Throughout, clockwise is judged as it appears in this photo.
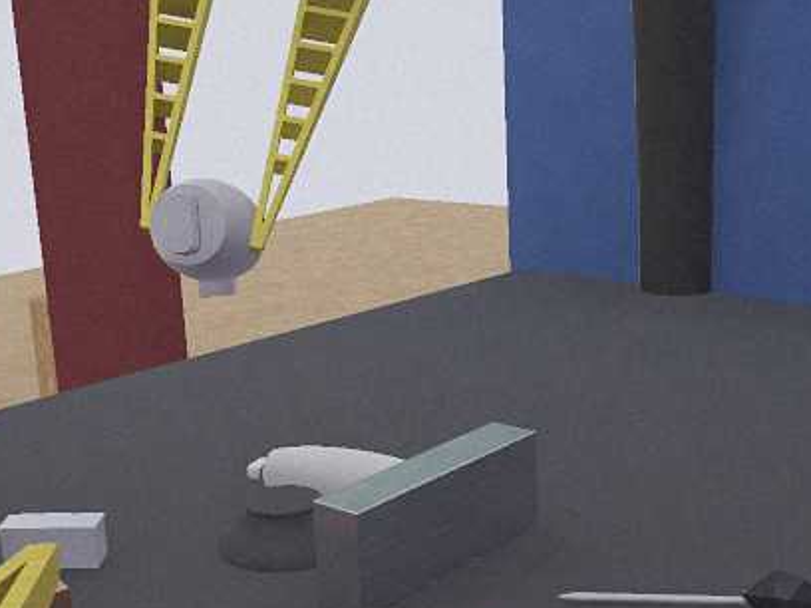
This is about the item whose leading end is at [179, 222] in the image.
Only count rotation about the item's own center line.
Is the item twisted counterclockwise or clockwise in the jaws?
Counterclockwise
